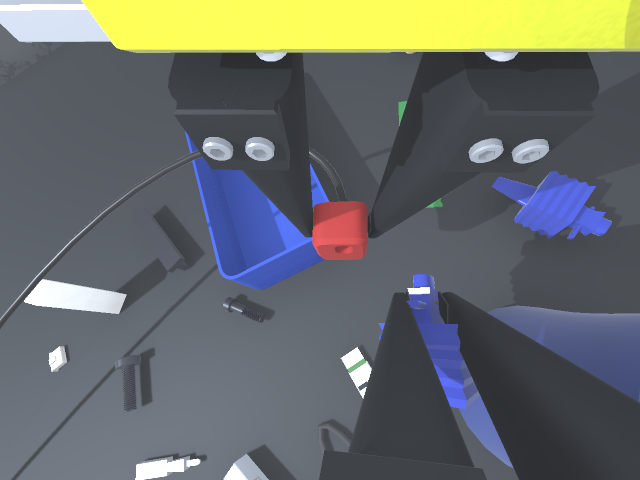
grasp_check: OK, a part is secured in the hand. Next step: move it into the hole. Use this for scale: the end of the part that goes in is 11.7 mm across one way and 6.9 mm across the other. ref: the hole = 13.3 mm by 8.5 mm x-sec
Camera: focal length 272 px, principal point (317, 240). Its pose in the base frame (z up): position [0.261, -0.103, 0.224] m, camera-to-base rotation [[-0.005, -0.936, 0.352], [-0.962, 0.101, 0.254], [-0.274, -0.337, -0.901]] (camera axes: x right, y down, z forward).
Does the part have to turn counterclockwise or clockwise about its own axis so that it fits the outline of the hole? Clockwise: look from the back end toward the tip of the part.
Clockwise
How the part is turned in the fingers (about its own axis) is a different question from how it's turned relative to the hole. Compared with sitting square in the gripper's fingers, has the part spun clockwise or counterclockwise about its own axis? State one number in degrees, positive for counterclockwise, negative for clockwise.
26
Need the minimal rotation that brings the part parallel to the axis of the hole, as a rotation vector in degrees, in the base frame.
[0, 0, 0]
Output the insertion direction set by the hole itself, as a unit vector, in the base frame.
[1.00, -0.04, 0.03]
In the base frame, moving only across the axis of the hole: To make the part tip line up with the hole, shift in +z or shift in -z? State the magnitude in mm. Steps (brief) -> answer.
Move right ≈ -34.2 mm, along [-0.04, -1.00, -0.05]
Move away from the camera ≈ 2.2 mm, along [0.04, 0.05, -1.00]
z: -34.2 × -0.05 + 2.2 × -1.0 = -0.5 mm
Answer: 0.5 mm -z
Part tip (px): (423, 276)
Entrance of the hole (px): (343, 249)
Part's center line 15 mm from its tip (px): (426, 312)
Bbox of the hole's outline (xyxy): [334, 245, 352, 253]
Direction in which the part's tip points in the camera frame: [0.03, -0.95, 0.31]
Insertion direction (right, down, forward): [0.02, -0.95, 0.31]
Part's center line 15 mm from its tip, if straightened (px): (426, 312)
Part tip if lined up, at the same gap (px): (343, 278)
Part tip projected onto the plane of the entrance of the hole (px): (420, 245)
